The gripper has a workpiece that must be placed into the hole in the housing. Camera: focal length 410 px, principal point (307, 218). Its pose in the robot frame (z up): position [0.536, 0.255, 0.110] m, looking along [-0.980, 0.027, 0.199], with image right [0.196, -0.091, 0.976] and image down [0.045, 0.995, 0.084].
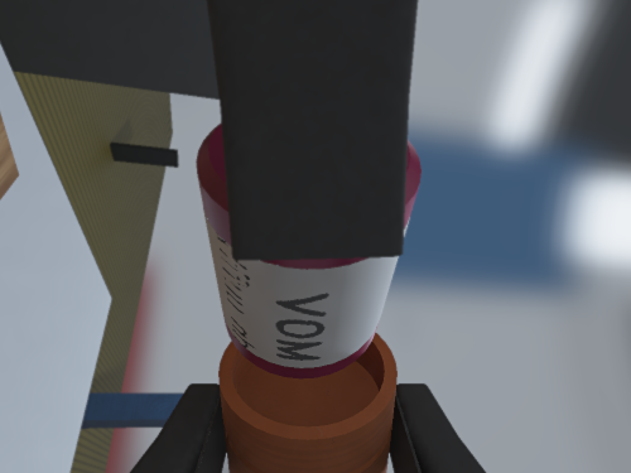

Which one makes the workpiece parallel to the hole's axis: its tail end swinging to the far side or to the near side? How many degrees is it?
Far side, 21°

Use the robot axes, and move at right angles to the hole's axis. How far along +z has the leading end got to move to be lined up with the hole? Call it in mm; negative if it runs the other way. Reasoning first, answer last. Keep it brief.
Move right ≈ 1.4 mm, along [0.19, -0.09, 0.98]
Move to the far side ≈ -2.3 mm, along [-0.92, -0.36, 0.14]
z: 1.4 × 0.98 + -2.3 × 0.14 = 1.0 mm
Answer: 1.0

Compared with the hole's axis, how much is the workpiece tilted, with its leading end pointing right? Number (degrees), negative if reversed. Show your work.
Leading end at (301, 309)
10 mm back along its center line: (302, 281)
If it were straight, that would be at (301, 269)
The difference has a component of 1.8 px right
At about 4.83 px/mm, that's 1.8 / 4.83 = 0.4 mm
Its tail end leans asin(0.4 / 10) = 2° that way, so its leading end points left
Answer: -2

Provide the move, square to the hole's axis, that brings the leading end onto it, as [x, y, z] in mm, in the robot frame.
[2.4, 0.7, 1.0]

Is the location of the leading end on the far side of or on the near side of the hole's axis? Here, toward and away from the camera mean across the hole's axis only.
Far side

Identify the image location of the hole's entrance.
(307, 361)

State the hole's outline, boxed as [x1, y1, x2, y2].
[231, 316, 384, 426]

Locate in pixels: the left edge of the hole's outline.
(232, 362)

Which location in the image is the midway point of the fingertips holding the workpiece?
(314, 213)

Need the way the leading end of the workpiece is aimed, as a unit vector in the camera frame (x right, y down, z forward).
[-0.04, 0.72, 0.69]

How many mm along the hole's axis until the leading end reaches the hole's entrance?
12.7 mm

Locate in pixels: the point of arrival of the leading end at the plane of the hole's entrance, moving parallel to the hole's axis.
(301, 354)
